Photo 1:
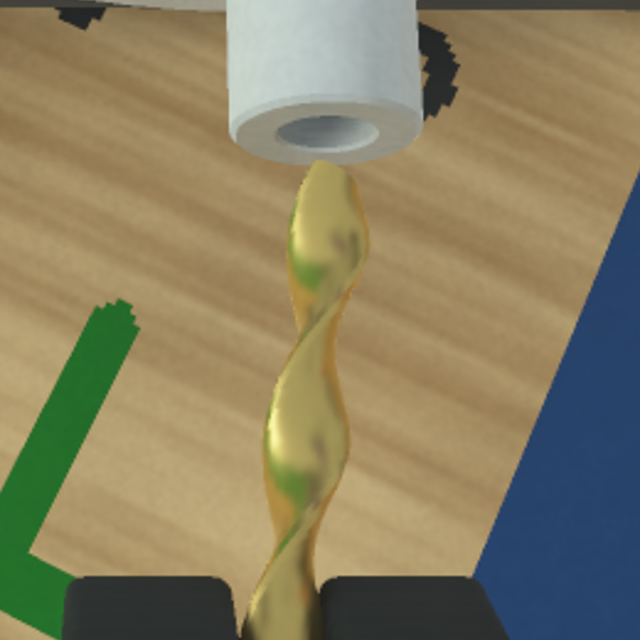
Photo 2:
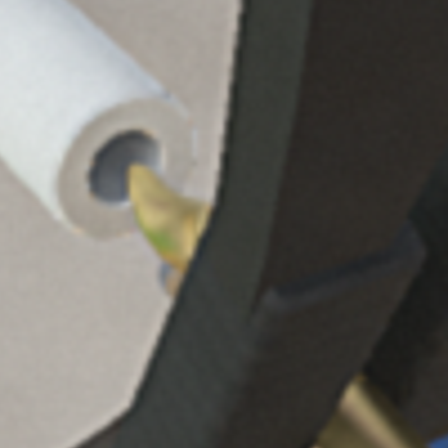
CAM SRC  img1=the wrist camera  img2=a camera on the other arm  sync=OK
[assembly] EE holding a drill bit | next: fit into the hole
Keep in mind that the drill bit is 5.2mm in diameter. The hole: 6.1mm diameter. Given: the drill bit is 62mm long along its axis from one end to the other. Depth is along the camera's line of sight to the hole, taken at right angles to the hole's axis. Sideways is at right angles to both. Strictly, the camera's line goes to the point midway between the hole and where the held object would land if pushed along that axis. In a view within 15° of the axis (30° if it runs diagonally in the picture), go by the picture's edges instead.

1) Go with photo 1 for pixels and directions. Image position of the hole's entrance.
[326, 134]

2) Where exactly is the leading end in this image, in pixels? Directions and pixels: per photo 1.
[335, 179]

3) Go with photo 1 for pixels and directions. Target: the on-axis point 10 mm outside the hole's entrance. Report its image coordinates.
[332, 288]

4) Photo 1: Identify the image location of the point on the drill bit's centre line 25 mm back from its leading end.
[292, 569]

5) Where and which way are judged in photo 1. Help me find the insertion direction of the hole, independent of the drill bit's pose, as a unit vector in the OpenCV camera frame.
[0.00, -0.89, 0.45]

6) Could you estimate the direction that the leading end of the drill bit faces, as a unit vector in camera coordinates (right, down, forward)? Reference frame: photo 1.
[0.15, -0.81, 0.56]

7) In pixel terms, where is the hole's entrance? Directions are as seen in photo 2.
[126, 168]

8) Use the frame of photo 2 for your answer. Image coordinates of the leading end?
[150, 189]

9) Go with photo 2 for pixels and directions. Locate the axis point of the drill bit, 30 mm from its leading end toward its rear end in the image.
[315, 381]

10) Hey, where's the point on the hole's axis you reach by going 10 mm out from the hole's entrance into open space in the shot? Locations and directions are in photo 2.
[194, 235]

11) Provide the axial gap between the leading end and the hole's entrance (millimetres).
2.8 mm

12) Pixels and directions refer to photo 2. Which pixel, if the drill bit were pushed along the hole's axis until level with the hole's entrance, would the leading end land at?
[132, 171]

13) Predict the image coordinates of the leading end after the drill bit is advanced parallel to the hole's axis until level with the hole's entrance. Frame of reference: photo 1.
[333, 137]

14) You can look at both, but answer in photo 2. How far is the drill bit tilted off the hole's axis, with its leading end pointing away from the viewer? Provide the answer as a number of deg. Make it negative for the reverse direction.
11

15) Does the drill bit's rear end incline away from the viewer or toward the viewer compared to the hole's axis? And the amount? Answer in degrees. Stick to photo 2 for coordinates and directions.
Toward, 11°

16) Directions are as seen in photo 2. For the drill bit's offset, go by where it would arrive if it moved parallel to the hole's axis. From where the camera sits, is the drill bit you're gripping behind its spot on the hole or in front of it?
Behind
